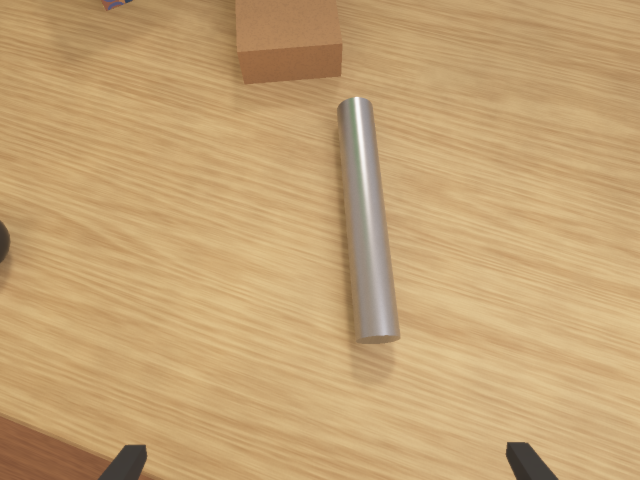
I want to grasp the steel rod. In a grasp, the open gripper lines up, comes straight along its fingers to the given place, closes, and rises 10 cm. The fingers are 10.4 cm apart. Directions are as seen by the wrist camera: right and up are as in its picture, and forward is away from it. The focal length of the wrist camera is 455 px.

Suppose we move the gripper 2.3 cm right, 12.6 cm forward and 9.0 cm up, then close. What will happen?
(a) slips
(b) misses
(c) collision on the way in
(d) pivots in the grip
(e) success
a

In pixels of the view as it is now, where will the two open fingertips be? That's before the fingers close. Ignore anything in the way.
(272, 189) and (456, 187)

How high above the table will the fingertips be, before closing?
2.2 cm

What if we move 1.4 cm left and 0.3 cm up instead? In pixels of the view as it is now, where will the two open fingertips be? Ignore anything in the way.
(98, 440) and (457, 438)

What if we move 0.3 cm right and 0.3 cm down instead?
(157, 460) and (517, 458)
